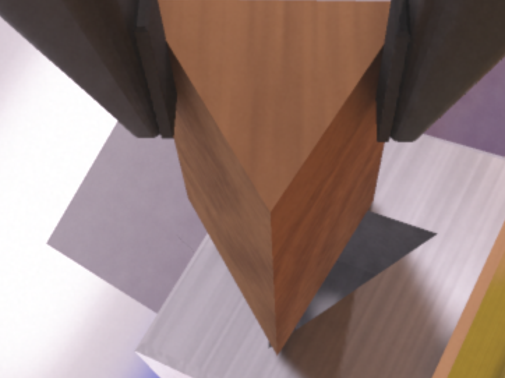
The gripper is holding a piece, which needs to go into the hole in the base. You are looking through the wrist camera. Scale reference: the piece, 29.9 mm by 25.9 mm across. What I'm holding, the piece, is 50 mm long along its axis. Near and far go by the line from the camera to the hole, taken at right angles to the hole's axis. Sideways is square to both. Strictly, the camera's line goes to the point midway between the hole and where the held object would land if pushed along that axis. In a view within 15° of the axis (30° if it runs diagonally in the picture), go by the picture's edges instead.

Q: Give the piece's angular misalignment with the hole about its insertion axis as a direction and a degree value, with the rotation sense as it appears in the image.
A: anticlockwise 27 deg

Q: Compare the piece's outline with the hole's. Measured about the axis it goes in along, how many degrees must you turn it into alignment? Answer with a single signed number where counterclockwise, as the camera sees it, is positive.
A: -27 degrees

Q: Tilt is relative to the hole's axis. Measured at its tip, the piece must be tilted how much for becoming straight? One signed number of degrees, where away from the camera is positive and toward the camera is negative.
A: -11°
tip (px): x=279, y=248
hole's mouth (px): x=323, y=249
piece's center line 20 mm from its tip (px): x=278, y=191
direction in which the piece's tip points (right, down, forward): [-0.02, 0.43, 0.90]
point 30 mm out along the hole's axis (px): x=277, y=138
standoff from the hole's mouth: 0.27 cm
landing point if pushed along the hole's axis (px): x=283, y=256
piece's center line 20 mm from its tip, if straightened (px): x=244, y=178
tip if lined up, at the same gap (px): x=319, y=241
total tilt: 15°
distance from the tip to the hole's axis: 0.65 cm
